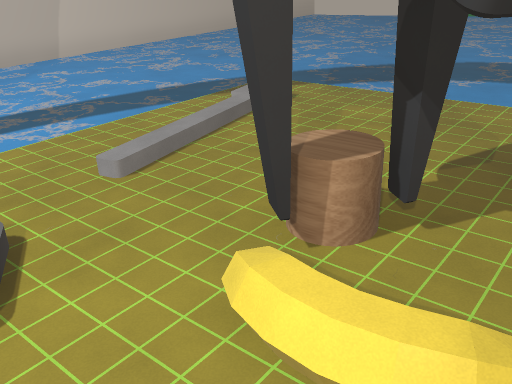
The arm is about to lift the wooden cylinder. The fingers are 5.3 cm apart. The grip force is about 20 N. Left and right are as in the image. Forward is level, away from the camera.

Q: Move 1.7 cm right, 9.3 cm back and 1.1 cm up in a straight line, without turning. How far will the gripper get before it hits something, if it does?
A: About 4.8 cm
